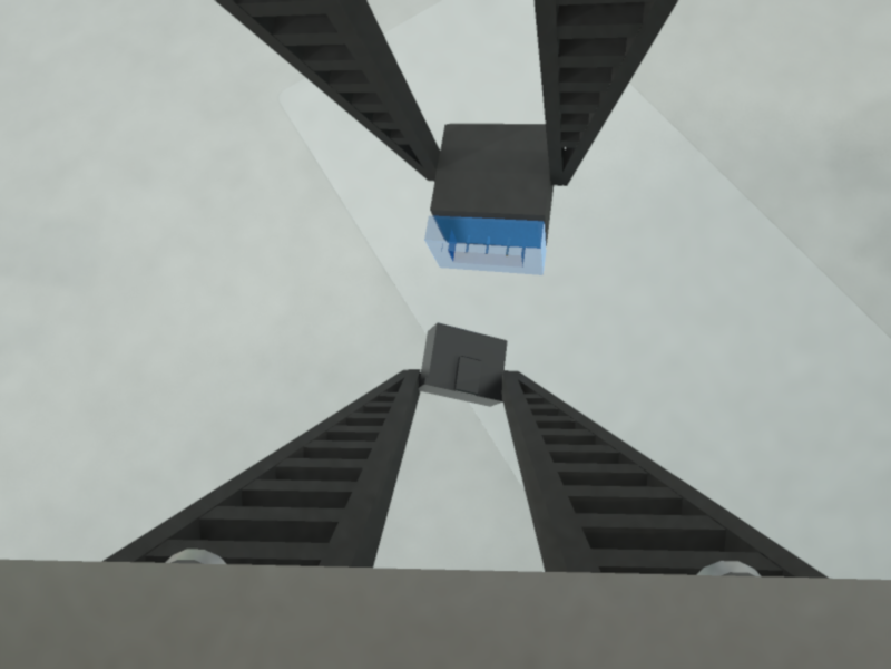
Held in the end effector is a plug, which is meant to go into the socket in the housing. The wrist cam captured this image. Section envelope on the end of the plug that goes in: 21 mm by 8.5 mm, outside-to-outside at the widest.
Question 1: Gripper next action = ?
Tilt the plug's rear end 5° away from the viewer, pivoting on its leading end. Turn it 30° anticlockwise, as seen from its rear end. Move the plug 2.0 mm to the right and 1.7 mm away from the viewer. Then guide it straight in.

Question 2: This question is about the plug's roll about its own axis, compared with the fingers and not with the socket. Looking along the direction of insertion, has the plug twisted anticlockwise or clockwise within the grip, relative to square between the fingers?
clockwise

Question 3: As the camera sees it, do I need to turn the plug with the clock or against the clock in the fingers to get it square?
against

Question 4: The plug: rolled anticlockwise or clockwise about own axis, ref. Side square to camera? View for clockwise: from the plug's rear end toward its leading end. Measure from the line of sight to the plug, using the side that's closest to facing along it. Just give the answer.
clockwise

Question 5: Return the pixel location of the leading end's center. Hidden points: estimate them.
[467, 335]

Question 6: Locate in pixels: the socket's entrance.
[485, 259]

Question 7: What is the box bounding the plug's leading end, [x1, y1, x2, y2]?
[427, 321, 507, 347]

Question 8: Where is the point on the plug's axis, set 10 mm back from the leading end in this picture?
[462, 369]

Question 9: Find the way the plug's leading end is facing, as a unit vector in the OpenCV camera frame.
[0.14, -0.94, 0.32]

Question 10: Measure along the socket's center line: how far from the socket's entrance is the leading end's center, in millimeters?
23.9 mm

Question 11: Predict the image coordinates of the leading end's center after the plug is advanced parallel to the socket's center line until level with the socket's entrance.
[479, 256]

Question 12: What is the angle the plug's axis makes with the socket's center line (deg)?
5
